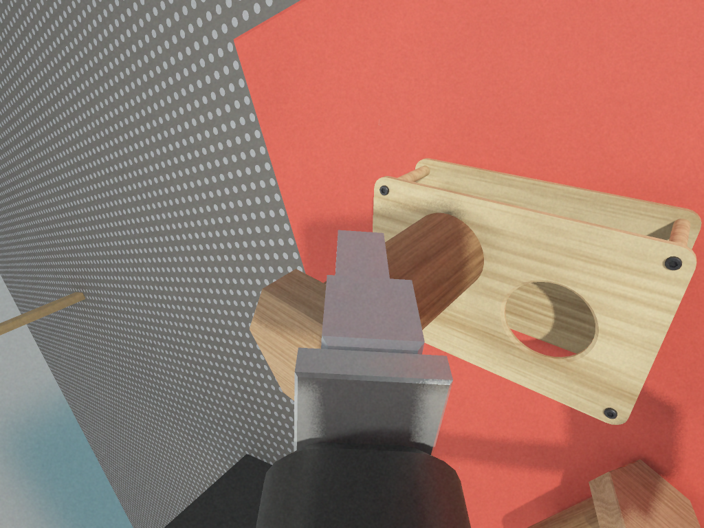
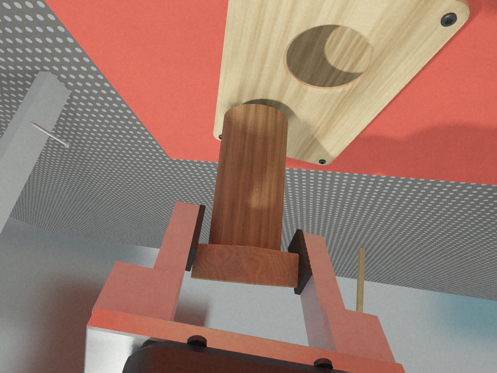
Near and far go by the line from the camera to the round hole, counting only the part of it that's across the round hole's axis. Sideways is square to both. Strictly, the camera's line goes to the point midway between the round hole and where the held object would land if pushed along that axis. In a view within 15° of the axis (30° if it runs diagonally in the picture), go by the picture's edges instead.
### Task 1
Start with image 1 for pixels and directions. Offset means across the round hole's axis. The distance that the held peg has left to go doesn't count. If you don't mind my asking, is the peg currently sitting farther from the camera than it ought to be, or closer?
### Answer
closer

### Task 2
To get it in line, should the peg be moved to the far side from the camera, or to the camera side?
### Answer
To the far side from the camera, 1 mm.

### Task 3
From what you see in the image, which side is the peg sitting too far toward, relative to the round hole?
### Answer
The left

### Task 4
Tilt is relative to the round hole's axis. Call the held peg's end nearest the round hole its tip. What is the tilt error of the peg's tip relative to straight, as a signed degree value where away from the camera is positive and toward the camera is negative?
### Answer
-7.9°

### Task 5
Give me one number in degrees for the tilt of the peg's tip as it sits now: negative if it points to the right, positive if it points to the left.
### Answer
-2.6°

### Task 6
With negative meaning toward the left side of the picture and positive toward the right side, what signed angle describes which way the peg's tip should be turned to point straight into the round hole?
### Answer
-2.6°
